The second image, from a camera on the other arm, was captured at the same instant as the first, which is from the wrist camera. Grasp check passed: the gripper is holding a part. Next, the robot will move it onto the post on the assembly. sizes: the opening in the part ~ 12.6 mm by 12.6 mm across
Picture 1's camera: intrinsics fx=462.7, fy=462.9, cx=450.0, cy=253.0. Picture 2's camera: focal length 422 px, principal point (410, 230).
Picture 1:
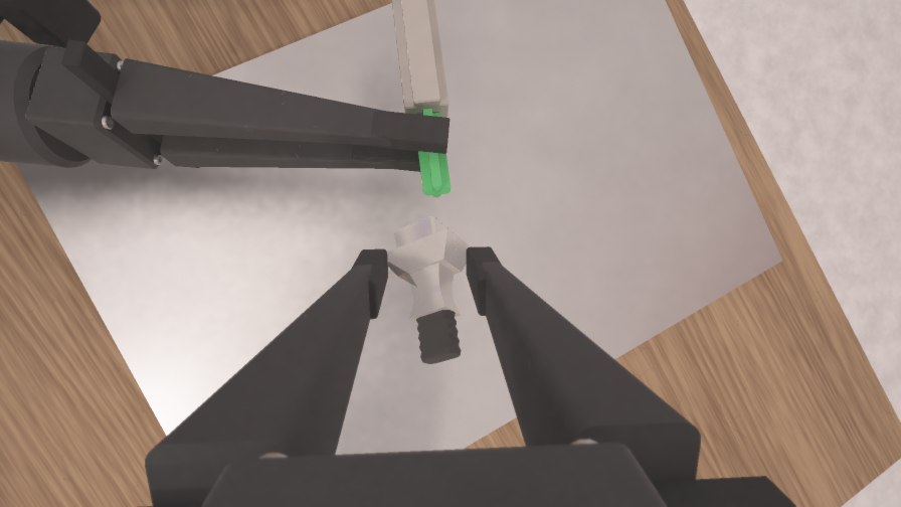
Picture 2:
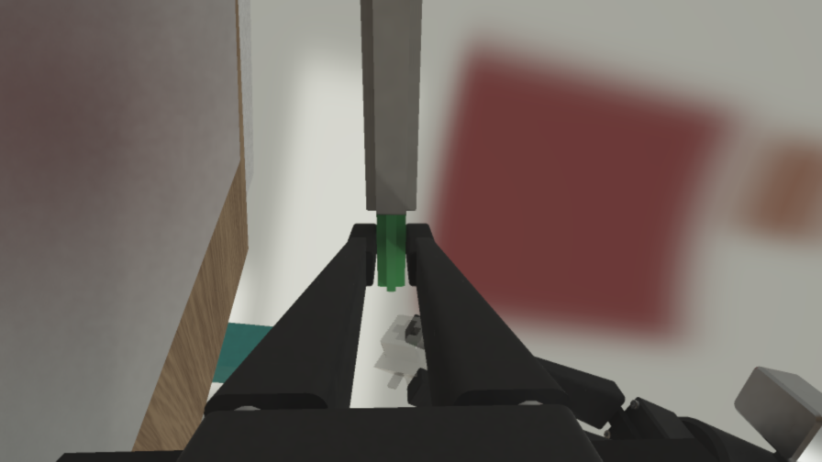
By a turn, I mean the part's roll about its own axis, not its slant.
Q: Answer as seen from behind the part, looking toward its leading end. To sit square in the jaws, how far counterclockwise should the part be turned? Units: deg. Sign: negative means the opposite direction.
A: -30
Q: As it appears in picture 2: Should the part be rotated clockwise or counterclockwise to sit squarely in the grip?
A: Counterclockwise
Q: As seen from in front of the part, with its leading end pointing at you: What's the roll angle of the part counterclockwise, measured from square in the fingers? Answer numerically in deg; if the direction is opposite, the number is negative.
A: -30
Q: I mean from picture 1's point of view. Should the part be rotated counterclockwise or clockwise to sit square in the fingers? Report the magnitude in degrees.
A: 30 degrees clockwise
